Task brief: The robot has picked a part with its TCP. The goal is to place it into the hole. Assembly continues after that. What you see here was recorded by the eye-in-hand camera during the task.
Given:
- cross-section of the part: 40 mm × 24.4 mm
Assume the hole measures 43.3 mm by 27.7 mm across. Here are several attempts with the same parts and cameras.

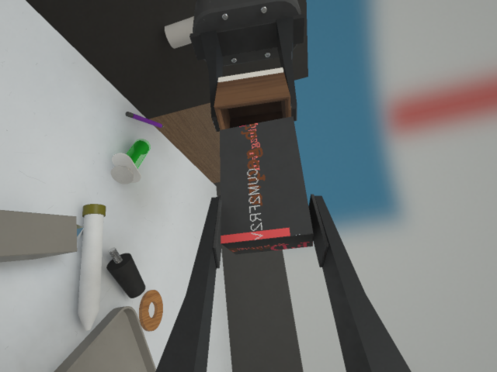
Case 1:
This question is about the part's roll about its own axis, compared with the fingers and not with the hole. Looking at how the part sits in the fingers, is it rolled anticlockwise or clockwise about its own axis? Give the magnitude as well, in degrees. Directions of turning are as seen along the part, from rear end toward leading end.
11° anticlockwise

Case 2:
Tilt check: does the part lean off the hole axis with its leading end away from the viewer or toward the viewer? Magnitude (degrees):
18° toward

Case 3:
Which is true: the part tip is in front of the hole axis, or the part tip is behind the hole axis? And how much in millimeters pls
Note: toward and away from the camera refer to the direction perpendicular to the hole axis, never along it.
12.6 mm in front
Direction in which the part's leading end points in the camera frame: [-0.06, -0.89, 0.44]

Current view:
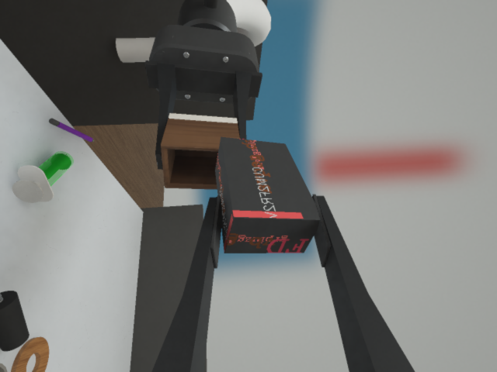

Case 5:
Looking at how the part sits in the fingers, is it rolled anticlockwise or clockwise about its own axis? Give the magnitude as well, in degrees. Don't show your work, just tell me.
13° clockwise

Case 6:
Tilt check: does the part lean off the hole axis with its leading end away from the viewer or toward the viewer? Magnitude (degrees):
1° toward

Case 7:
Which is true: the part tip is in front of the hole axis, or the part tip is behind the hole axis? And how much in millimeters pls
13.4 mm in front
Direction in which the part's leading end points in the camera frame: [-0.16, -0.65, 0.74]

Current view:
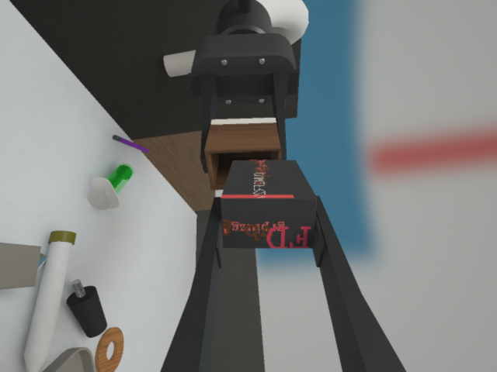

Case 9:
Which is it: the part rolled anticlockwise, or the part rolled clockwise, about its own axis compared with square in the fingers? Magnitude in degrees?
0°

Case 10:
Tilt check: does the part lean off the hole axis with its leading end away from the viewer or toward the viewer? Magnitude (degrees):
19° away

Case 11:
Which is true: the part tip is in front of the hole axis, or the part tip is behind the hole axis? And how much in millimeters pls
2.1 mm in front
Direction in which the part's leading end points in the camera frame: [0.03, -0.35, 0.94]

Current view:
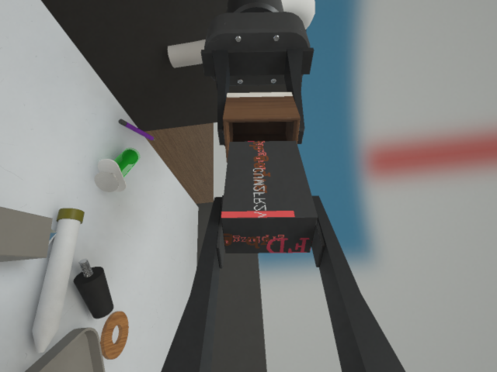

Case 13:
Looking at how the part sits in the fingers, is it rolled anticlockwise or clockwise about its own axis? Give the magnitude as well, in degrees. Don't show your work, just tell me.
0°

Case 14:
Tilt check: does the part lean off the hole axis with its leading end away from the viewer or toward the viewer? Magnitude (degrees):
0°

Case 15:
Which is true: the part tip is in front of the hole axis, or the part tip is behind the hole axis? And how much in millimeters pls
0.0 mm
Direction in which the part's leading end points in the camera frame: [0.00, -0.64, 0.77]

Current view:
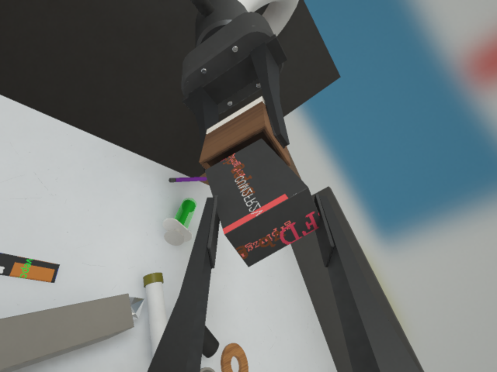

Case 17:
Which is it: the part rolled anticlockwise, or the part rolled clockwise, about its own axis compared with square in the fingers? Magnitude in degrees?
24° anticlockwise

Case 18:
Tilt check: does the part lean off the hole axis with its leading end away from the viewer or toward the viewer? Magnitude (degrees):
11° away

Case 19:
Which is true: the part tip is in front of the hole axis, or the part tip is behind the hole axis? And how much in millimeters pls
0.6 mm in front
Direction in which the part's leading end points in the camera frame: [-0.27, -0.47, 0.84]

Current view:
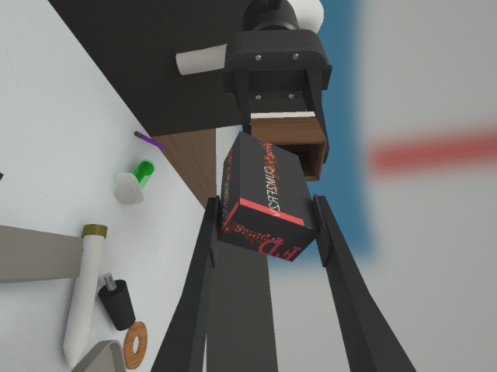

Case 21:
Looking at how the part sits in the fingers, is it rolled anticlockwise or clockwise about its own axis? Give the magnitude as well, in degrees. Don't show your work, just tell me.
27° clockwise

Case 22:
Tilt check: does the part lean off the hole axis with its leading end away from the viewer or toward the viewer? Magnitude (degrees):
0°

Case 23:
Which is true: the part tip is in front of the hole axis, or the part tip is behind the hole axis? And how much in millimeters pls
17.1 mm in front
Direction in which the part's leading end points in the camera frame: [-0.02, -0.63, 0.78]

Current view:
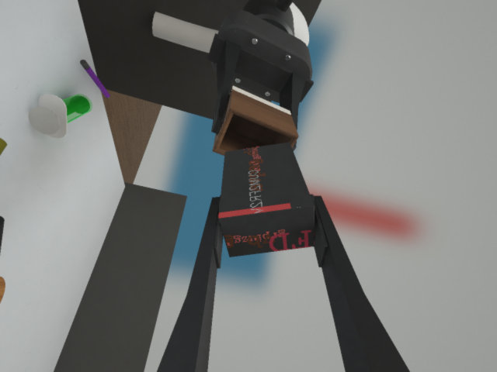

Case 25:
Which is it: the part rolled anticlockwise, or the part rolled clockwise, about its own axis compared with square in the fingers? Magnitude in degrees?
8° anticlockwise

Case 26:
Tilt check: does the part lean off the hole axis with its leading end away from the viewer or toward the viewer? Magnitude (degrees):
4° away

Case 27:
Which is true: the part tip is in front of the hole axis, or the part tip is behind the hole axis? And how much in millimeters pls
3.3 mm behind
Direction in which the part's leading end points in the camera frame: [-0.03, -0.55, 0.83]

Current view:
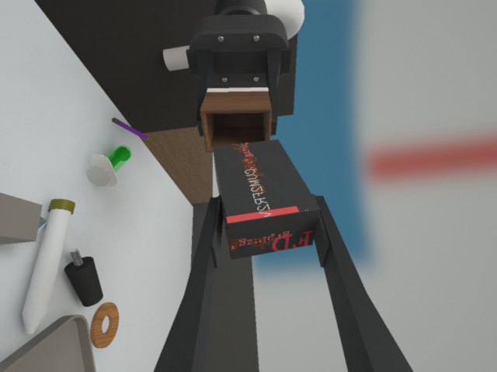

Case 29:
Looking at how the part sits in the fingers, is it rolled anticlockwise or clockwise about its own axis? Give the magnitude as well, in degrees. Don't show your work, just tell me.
0°

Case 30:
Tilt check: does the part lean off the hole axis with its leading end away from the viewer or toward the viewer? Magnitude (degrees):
1° away
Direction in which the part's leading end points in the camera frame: [-0.20, -0.61, 0.77]
